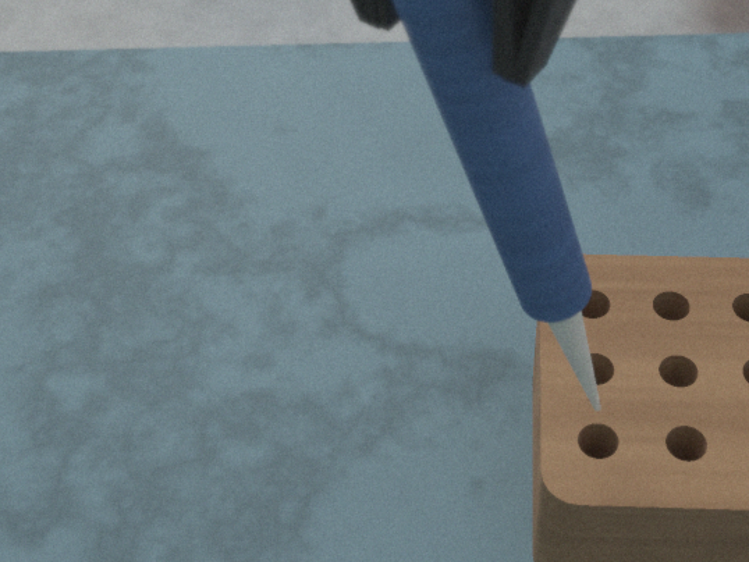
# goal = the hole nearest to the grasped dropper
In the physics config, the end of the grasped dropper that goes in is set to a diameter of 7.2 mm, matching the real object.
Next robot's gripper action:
Swing the grasped dropper's tail end 14° right and 7° farther from the camera, pivoting on its bottom. Move the grasped dropper 1.3 mm right and 1.6 mm closer to the camera. Then guide it straight in.

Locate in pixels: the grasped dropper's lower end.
(597, 408)

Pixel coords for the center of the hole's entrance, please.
(598, 440)

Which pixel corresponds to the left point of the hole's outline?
(577, 437)

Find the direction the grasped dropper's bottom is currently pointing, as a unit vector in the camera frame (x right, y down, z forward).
[0.27, 0.54, 0.80]

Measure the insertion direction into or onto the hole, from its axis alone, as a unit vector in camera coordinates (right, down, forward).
[0.01, 0.61, 0.79]

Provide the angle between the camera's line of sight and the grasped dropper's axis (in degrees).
30°

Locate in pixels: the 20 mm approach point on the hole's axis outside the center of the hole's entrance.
(607, 388)

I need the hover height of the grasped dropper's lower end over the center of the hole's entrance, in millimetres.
10.0 mm

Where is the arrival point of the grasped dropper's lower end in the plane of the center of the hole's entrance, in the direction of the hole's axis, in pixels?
(593, 433)

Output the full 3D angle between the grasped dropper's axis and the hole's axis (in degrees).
16°
